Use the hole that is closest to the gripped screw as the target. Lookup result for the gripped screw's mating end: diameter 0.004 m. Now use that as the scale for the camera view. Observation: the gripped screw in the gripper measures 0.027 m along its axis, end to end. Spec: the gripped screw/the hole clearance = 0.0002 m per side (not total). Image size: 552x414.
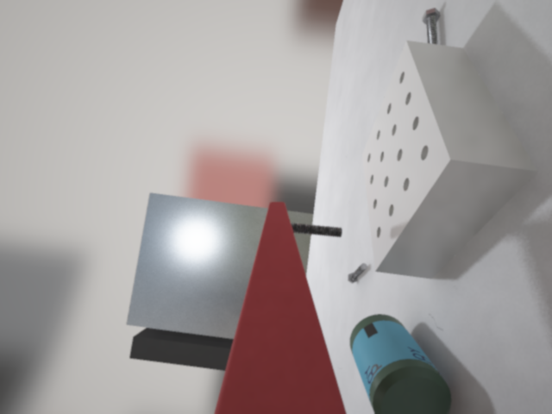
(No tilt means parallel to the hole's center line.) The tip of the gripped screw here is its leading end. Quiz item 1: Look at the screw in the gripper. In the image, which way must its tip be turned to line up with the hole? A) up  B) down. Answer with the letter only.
B
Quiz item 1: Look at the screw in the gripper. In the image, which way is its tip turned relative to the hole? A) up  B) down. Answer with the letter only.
A
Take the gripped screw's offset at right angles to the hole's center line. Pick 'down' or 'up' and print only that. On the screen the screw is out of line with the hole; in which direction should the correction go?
up
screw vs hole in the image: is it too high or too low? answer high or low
low
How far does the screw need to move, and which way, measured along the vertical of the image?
2.0 mm toward the top
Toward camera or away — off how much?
2.1 mm toward the camera.
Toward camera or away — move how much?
2.1 mm away from the camera.
